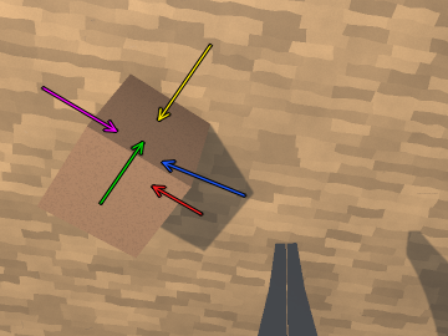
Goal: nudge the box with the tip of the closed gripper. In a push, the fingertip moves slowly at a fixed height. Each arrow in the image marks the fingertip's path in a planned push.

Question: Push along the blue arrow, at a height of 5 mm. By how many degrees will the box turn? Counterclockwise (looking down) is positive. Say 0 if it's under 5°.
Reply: -21
